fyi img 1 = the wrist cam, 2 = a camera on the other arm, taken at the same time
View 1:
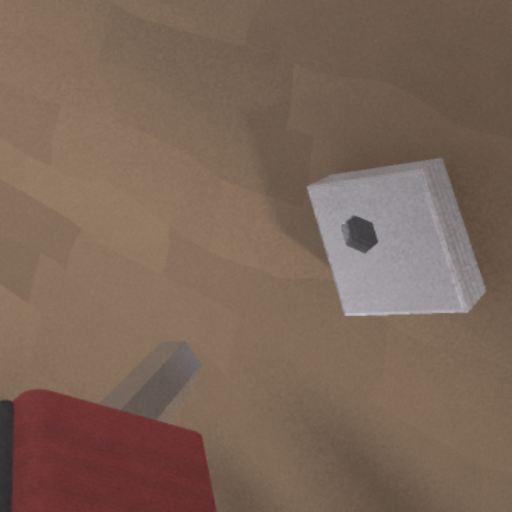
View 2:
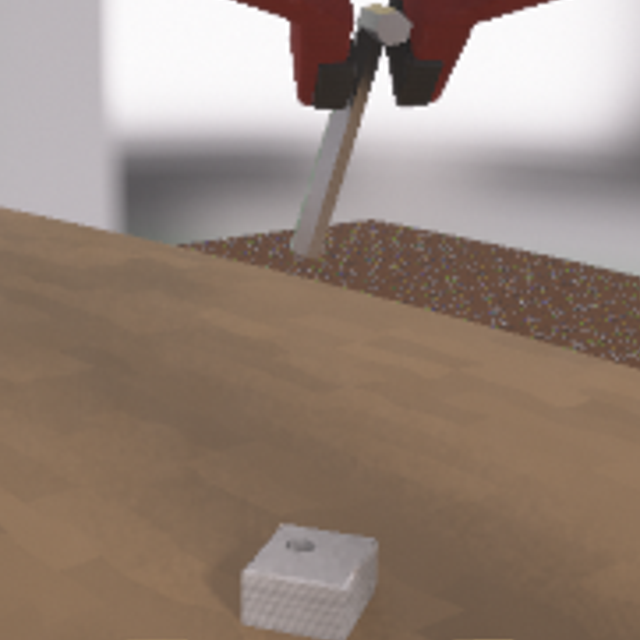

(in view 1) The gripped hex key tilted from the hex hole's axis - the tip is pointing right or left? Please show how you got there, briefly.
Tip at (178, 363)
10 mm back along its center line: (157, 387)
If it were straight, that would be at (140, 389)
The difference has a component of 16.2 px right
At about 6.41 px/mm, that's 16.2 / 6.41 = 2.5 mm
Its back end leans asin(2.5 / 10) = 14° that way, so its tip points left
So: Left
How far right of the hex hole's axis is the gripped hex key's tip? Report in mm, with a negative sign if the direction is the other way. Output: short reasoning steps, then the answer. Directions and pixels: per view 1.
Tip at (178, 363), hex hole at (359, 234)
Gap along the axis ≈ 74.8 mm
Pushed straight in, it lands at (360, 239)
Its miss has a component of 1.6 px right
Scale that way ≈ 4.69 px/mm
Offset = 1.6 / 4.69 = 0.3 mm
So: 0.3
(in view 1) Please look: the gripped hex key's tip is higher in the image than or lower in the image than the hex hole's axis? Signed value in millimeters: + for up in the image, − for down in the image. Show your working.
Tip at (178, 363), hex hole at (359, 234)
Gap along the axis ≈ 74.8 mm
Pushed straight in, it lands at (360, 239)
Its miss has a component of 5.5 px down in the image
Scale that way ≈ 4.49 px/mm
Offset = 5.5 / 4.49 = 1.2 mm
So: -1.2
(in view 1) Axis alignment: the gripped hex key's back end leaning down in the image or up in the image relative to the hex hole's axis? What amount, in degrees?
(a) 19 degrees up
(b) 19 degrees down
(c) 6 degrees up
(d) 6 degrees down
c
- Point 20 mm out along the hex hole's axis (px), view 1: (322, 258)
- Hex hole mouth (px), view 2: (300, 545)
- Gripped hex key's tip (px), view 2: (303, 254)
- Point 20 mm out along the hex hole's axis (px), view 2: (302, 472)
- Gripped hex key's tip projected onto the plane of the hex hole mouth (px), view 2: (299, 547)
